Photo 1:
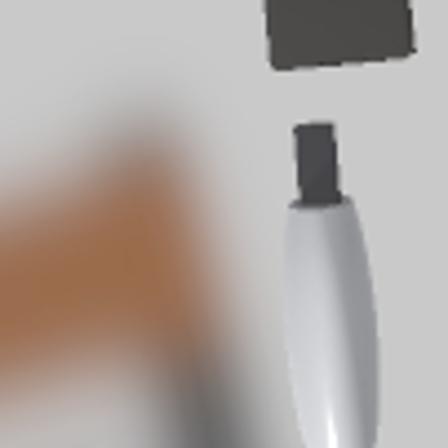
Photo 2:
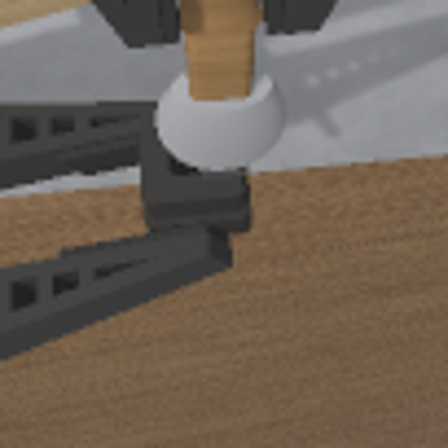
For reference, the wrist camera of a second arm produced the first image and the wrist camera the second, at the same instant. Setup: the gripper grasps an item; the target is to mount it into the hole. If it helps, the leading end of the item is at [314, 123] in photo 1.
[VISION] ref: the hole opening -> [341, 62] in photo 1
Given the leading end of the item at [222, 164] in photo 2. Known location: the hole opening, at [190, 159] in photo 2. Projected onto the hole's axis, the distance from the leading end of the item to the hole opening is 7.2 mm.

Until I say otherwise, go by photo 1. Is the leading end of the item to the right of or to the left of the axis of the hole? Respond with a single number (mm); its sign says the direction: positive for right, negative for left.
-4.3
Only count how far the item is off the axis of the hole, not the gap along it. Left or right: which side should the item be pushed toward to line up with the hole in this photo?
right
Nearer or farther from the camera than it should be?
farther
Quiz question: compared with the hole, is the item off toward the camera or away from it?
Away from it
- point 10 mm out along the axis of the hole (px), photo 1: [350, 143]
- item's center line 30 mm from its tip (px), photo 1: [334, 365]
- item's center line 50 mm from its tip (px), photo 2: [220, 62]
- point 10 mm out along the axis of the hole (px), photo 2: [187, 142]
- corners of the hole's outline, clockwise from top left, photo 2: [167, 146], [212, 142], [214, 172], [169, 176]
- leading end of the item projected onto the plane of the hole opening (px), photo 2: [224, 176]
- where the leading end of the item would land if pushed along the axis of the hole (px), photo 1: [308, 67]
